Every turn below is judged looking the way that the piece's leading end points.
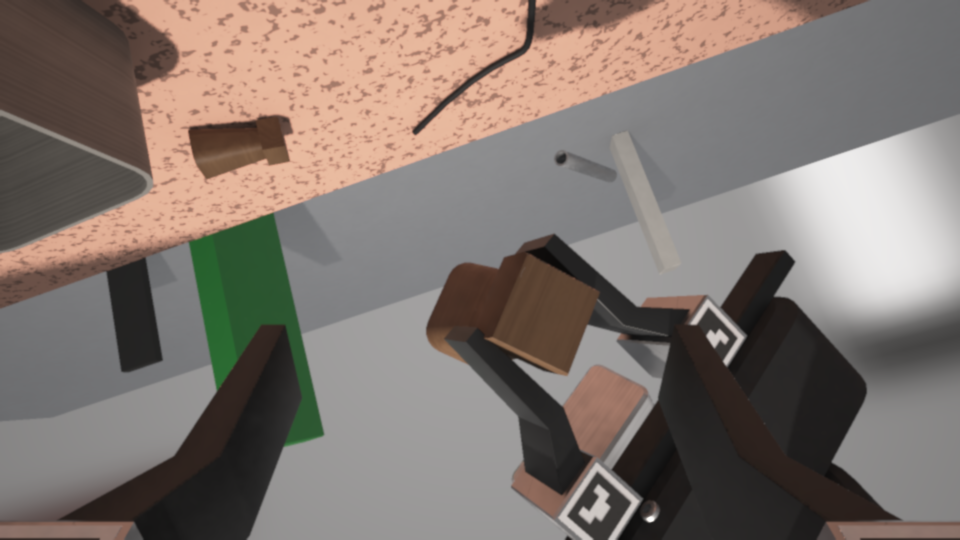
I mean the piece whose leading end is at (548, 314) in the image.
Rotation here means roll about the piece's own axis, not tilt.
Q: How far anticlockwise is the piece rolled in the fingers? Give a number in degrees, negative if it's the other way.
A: -17

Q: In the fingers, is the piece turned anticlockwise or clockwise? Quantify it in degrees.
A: 17° clockwise
